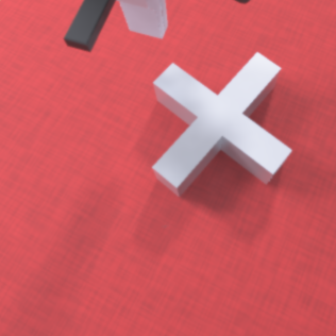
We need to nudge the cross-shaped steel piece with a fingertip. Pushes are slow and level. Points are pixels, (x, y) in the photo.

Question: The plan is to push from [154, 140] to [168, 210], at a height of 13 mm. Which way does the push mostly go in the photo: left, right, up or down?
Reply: down

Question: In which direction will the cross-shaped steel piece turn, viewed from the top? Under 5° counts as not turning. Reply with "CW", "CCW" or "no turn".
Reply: CCW
